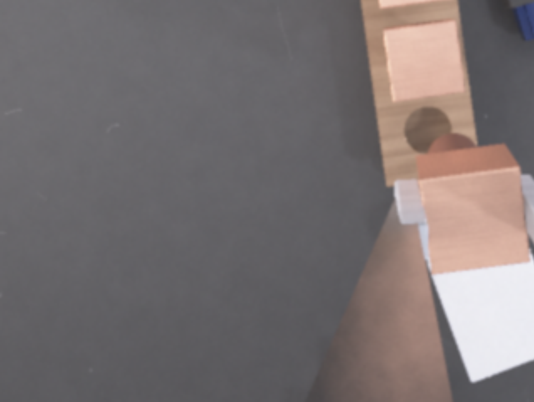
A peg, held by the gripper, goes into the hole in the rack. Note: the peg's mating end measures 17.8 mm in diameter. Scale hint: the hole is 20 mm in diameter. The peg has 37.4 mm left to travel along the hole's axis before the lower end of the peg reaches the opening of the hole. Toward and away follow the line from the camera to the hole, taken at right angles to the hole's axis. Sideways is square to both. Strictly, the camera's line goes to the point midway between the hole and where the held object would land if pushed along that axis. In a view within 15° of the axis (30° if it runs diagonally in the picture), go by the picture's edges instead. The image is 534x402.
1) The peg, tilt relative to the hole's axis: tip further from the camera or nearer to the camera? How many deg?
Nearer, 4°
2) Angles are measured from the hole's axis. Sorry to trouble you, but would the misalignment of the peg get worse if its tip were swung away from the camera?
No
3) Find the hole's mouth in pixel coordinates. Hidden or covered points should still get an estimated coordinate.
[428, 130]
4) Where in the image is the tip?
[453, 157]
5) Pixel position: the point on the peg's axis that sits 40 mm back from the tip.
[474, 218]
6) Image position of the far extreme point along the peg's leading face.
[462, 177]
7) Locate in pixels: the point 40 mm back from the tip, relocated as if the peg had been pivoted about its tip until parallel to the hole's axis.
[477, 205]
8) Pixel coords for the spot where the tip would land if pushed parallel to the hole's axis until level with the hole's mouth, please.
[439, 129]
